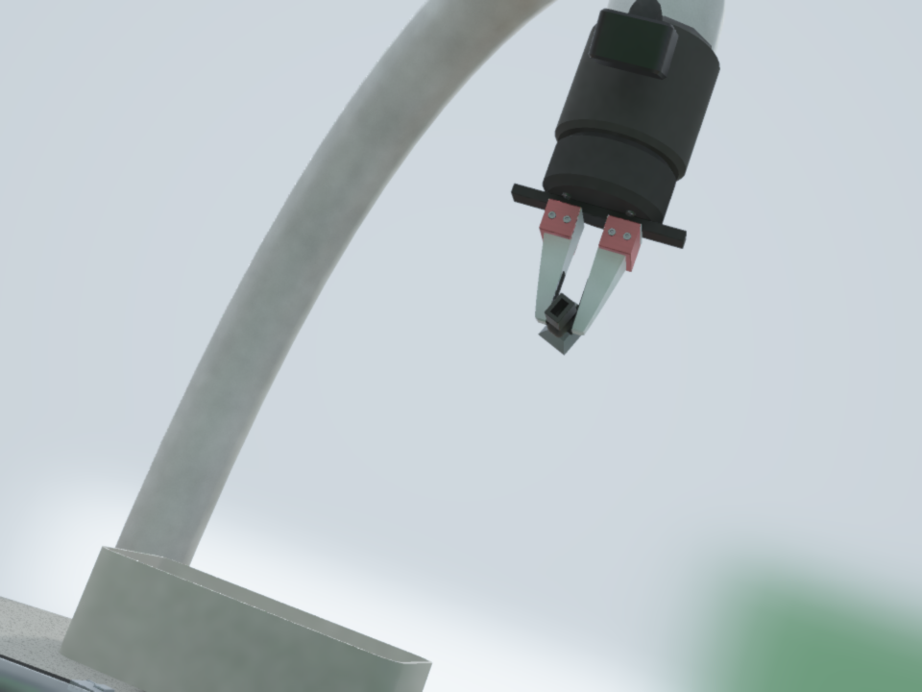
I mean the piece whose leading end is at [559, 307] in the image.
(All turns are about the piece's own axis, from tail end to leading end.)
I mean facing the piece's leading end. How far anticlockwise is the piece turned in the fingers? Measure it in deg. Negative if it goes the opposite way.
-21
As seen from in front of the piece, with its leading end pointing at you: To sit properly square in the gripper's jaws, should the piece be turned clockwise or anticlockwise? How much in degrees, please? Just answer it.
anticlockwise, 21°
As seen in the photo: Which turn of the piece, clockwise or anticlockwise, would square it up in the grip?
anticlockwise
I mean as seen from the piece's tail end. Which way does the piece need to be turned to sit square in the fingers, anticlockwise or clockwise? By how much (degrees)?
clockwise, 21°
